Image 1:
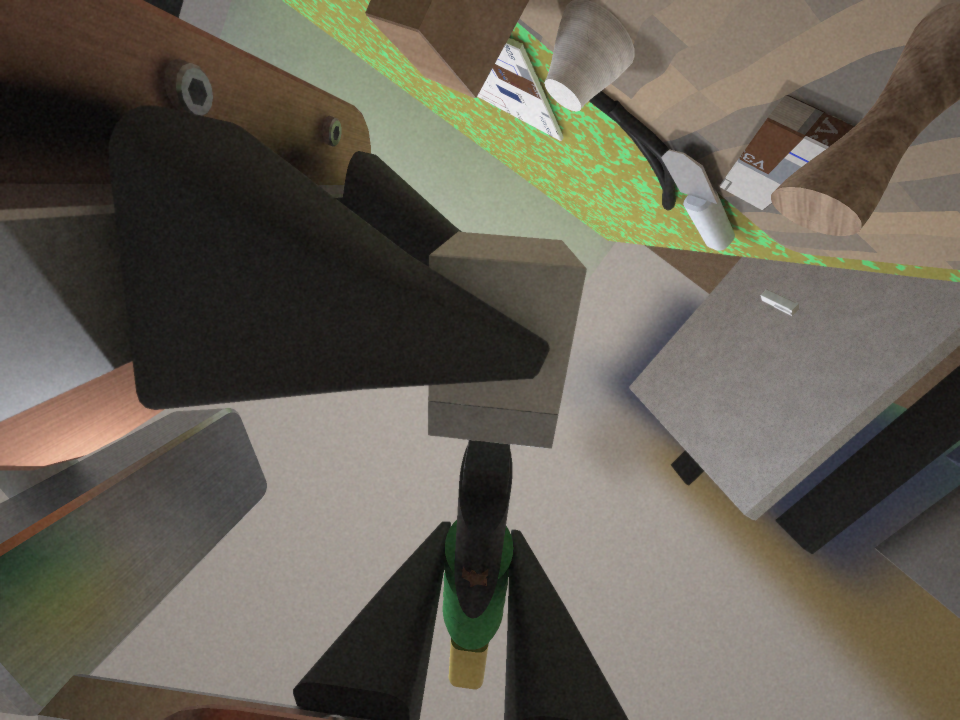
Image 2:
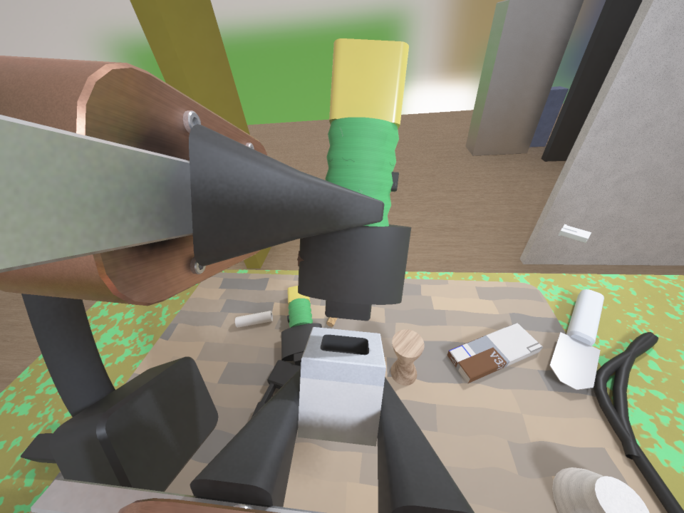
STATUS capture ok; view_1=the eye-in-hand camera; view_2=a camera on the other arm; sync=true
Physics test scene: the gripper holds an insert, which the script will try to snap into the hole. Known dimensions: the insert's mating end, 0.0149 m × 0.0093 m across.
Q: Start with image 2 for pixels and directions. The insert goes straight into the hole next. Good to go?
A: Yes. It's lined up and straight, so slide it straight in.

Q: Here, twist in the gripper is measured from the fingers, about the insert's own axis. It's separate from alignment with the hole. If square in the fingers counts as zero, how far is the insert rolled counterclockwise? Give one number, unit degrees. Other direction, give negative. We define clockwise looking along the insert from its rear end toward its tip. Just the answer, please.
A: 0.0
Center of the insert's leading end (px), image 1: (488, 447)
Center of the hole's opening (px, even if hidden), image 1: (493, 401)
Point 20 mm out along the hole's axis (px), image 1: (485, 476)
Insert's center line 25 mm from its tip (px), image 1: (480, 527)
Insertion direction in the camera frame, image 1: [0.07, -0.90, -0.44]
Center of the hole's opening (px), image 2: (345, 344)
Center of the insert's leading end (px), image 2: (347, 313)
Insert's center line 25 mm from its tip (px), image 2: (354, 241)
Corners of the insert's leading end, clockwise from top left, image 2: (328, 306), (368, 310), (369, 321), (325, 317)
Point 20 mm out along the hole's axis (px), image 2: (349, 290)
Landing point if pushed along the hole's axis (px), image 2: (345, 344)
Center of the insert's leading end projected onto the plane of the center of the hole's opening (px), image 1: (493, 401)
